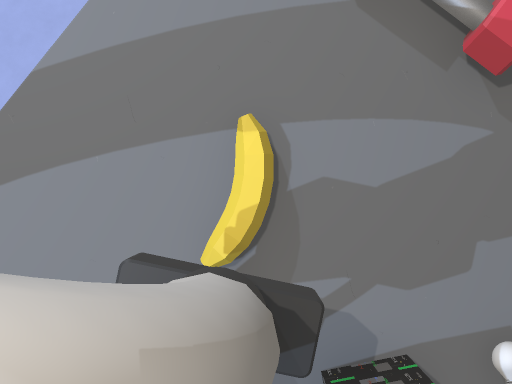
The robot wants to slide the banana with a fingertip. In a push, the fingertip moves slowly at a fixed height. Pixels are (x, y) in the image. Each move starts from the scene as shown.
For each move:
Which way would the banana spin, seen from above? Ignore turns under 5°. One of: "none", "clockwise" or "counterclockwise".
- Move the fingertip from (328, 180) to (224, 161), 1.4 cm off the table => counterclockwise
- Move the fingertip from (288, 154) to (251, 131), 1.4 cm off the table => counterclockwise
